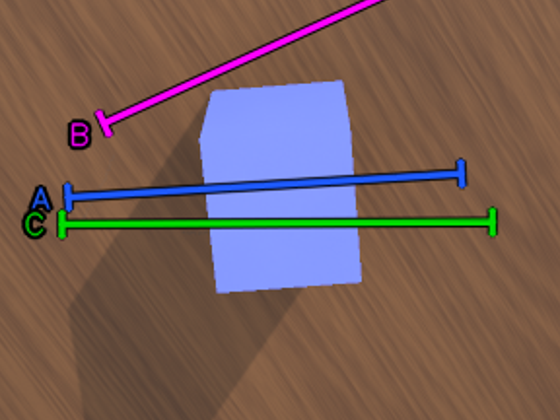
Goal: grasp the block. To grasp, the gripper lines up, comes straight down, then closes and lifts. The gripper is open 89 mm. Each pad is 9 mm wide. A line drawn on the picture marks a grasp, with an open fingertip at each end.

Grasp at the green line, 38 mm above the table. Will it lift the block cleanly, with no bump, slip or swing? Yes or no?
No
